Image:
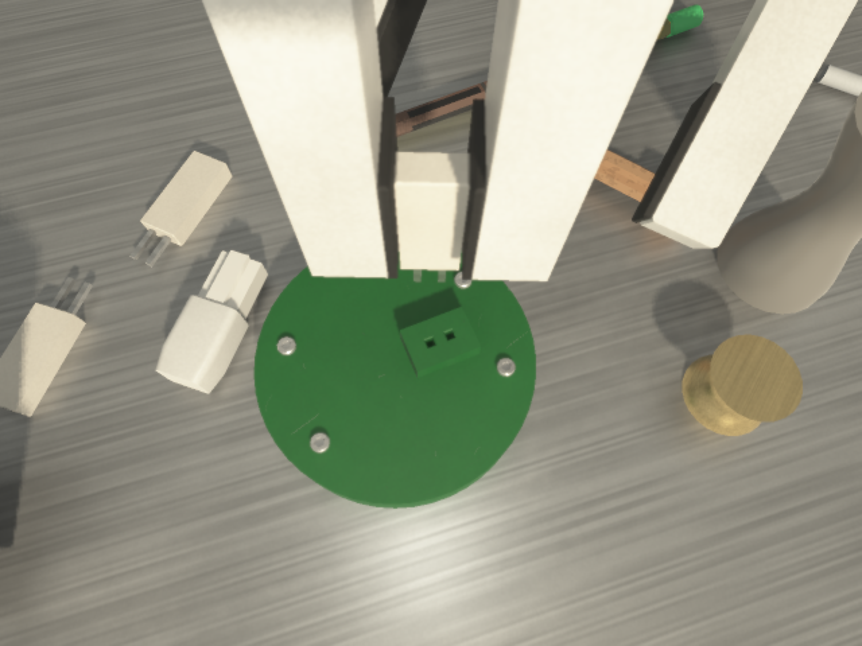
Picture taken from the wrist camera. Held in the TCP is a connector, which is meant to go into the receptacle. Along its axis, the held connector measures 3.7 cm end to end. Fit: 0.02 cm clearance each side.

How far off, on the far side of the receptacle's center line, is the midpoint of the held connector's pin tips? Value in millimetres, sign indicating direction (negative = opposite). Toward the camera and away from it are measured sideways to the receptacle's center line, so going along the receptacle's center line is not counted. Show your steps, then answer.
Bottom at [429, 278], receptacle at [440, 338]
Gap along the axis ≈ 18.8 mm
Pushed straight in, it lands at [428, 313]
Its miss has a component of 24.1 px farther from the camera
Scale that way ≈ 3.86 px/mm
Offset = 24.1 / 3.86 = 6.2 mm
Answer: +6.2
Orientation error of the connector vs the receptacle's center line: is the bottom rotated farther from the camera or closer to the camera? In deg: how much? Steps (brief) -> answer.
If it were straight, the connector would be seen about 27° from end-on
It's seen about 27° from end-on
Its upper end leans 27 - 27 = 0°
Answer: 0°
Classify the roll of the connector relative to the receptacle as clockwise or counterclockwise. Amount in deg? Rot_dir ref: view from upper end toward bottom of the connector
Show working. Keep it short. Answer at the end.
Across its bottom, its midline runs from [413, 278] to [445, 279]
Matched to the receptacle, that would run from [415, 284] to [443, 273]
So it's rolled about 24° clockwise
Answer: clockwise, 24°
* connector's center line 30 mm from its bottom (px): [431, 195]
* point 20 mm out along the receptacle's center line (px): [442, 303]
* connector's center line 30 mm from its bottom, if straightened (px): [431, 195]
